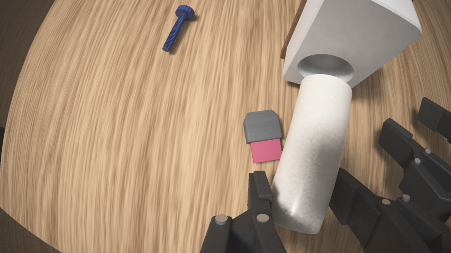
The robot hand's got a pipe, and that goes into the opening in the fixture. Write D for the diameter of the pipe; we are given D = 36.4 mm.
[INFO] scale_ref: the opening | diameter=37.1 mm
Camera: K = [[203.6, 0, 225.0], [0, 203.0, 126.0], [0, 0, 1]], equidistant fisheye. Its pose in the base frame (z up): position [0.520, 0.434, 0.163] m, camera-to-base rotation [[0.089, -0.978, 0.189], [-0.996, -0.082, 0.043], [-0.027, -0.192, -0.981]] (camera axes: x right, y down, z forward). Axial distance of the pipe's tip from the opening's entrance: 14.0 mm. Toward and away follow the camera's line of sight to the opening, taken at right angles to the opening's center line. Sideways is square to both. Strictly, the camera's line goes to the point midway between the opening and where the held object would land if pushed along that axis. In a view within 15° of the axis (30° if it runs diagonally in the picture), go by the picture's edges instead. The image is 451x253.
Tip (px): (326, 89)
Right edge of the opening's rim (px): (351, 74)
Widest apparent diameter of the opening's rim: 51 px
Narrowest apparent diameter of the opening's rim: 27 px
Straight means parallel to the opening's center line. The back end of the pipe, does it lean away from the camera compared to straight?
No
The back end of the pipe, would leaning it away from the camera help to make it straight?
Yes
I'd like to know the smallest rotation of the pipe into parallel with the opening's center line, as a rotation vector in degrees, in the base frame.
[0, -3, 5]
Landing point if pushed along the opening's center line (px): (327, 72)
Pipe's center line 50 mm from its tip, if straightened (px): (315, 163)
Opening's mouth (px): (325, 71)
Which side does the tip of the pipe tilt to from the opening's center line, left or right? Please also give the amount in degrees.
Right, 3.9 deg
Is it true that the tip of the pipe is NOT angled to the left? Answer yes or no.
yes
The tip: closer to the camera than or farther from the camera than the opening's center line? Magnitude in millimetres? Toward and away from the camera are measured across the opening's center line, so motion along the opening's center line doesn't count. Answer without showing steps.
Farther, 1 mm
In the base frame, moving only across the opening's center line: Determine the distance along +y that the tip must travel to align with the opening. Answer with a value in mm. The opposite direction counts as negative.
+2
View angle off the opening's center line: 59.0 deg
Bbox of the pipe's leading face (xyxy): [300, 74, 351, 102]
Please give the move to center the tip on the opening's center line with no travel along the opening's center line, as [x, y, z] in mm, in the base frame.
[0.3, 1.7, 0.6]
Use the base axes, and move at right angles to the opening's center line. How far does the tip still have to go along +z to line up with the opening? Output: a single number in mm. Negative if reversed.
+1
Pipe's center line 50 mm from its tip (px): (310, 161)
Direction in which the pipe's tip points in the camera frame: [0.34, -0.91, 0.22]
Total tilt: 6.0 deg
